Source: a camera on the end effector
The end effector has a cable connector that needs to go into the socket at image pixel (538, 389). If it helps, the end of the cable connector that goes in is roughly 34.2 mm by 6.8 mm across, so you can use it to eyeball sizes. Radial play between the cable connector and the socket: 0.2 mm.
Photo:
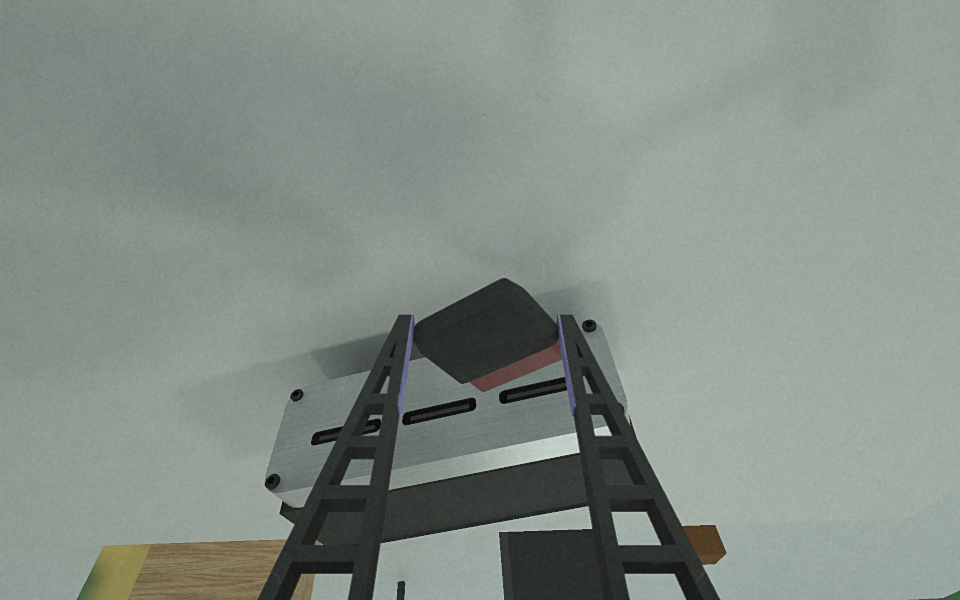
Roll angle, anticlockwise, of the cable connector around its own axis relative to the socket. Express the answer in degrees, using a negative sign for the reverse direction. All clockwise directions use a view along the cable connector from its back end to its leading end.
-3.1

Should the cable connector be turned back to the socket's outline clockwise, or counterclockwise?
counterclockwise

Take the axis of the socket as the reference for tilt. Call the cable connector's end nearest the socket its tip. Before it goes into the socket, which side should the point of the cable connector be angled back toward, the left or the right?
It should be angled back toward the left.

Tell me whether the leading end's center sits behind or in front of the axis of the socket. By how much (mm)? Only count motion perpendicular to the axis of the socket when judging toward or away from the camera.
20.3 mm in front

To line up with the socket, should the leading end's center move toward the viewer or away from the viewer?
away
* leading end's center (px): (521, 368)
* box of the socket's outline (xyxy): [498, 375, 578, 403]
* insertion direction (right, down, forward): [0.28, 0.70, 0.65]
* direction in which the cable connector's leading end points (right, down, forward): [0.58, 0.57, 0.58]
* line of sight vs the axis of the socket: 35.9 degrees
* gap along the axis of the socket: 42.3 mm
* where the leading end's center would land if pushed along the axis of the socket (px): (545, 432)
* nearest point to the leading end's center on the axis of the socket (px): (514, 324)
